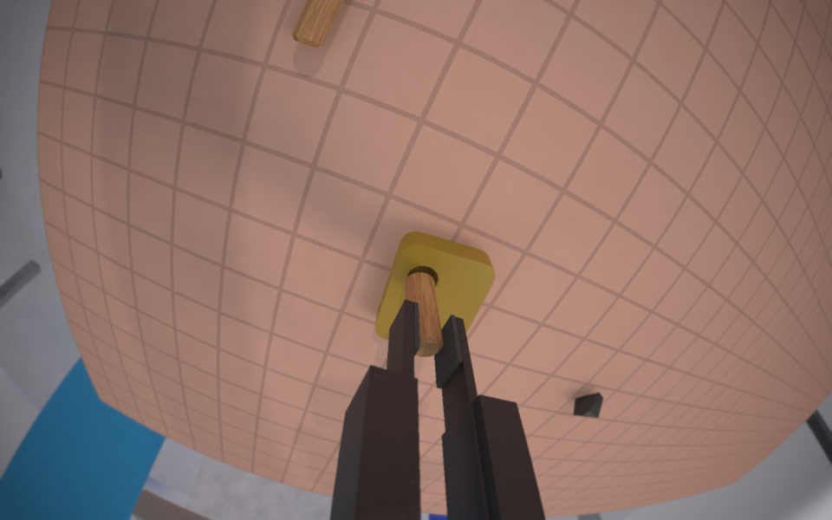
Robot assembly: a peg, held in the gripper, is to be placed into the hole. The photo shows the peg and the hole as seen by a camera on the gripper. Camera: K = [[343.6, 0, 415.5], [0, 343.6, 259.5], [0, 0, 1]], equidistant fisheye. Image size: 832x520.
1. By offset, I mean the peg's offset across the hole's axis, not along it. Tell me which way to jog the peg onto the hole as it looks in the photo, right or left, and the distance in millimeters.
Right, 1.6 millimeters
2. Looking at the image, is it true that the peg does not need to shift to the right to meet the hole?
No
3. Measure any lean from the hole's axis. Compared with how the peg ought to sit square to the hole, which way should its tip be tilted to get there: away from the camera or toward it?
Away from the camera
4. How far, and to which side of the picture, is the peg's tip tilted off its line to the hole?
4° to the left
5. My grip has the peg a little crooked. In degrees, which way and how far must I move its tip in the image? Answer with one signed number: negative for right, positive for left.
-4°
